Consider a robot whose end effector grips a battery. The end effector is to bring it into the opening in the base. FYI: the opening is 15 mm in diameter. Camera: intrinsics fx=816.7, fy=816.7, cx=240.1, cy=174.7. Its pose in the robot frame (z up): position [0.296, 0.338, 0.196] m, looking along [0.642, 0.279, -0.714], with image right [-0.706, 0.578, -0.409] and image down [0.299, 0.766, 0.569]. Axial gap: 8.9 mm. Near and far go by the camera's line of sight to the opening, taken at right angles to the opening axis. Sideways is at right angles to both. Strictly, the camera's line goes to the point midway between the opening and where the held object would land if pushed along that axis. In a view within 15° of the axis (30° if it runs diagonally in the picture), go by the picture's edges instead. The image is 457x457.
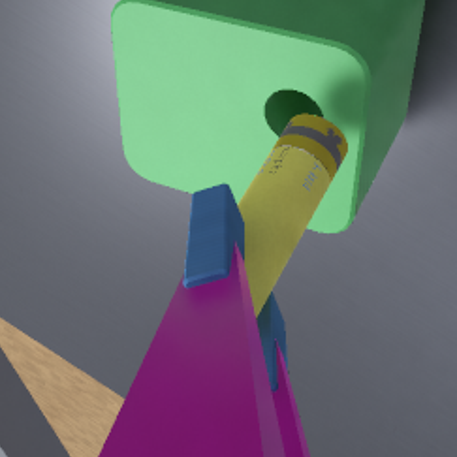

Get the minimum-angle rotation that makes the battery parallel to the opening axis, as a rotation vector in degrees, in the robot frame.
[8, -11, 0]
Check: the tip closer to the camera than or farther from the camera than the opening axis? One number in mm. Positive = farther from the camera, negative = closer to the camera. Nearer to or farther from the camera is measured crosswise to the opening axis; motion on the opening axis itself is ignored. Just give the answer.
-6.4
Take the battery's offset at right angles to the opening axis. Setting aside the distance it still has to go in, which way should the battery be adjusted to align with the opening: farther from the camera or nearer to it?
Farther
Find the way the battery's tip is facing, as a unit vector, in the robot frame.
[-0.19, -0.14, -0.97]
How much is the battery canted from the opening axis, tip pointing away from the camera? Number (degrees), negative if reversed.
-13
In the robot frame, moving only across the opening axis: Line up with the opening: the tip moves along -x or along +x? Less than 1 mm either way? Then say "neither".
+x
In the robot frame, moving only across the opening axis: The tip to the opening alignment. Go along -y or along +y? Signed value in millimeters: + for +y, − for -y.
-3.4
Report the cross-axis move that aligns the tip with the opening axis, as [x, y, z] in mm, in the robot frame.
[8.9, -3.4, 0.0]
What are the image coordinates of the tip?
(318, 137)
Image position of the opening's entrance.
(293, 117)
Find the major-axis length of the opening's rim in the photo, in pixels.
65 px
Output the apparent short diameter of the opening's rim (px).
50 px
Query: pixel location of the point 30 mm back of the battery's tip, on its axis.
(256, 241)
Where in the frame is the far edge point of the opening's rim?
(280, 138)
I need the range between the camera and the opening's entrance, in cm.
18.9 cm
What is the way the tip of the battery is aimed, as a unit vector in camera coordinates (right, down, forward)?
[0.45, -0.71, 0.53]
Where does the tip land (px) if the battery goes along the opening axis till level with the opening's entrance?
(331, 115)
